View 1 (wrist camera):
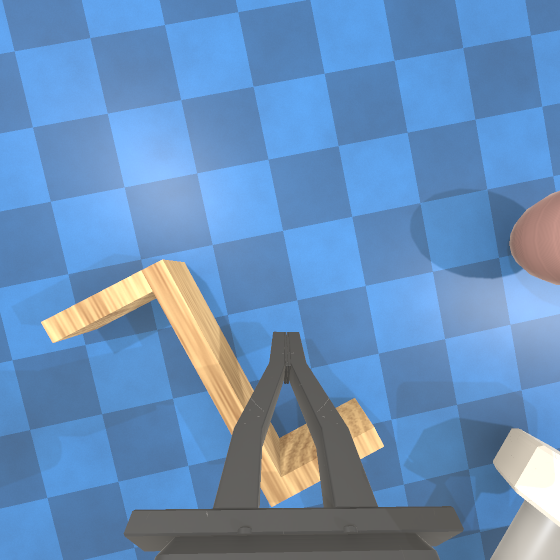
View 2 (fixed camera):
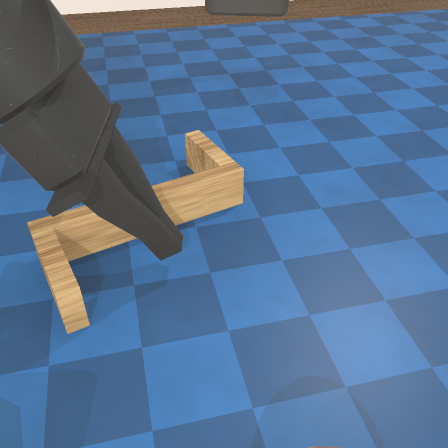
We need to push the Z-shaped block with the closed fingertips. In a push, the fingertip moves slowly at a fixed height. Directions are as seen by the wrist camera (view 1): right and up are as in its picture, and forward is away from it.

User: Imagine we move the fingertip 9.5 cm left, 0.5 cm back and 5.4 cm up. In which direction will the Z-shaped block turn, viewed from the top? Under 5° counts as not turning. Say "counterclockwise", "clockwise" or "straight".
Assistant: counterclockwise

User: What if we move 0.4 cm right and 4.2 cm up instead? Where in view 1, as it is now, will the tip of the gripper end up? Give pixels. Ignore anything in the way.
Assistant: (292, 280)

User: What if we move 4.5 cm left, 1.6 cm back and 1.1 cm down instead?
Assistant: (213, 365)

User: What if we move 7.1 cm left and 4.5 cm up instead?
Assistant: (183, 275)
